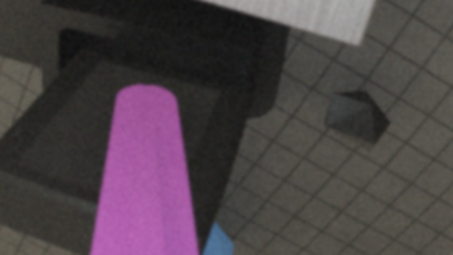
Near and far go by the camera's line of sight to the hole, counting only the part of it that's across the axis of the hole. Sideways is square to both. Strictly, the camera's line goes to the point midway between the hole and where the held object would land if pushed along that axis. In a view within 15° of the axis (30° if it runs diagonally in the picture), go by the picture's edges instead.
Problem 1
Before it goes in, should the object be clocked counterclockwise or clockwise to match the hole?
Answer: counterclockwise
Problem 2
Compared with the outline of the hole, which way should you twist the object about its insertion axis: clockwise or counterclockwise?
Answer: Twist it counterclockwise.
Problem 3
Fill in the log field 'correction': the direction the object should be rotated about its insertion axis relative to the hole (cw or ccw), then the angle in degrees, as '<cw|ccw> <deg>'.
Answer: ccw 2
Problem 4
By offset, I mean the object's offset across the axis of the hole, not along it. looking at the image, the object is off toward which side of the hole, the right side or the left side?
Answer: the right side
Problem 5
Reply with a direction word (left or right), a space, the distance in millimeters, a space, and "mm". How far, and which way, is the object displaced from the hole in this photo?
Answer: right 8.8 mm
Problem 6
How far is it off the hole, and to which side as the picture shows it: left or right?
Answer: 8.8 mm to the right
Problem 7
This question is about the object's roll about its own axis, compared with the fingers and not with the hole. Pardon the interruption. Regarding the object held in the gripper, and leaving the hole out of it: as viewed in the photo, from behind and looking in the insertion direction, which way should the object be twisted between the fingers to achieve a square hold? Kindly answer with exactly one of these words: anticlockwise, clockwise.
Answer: anticlockwise
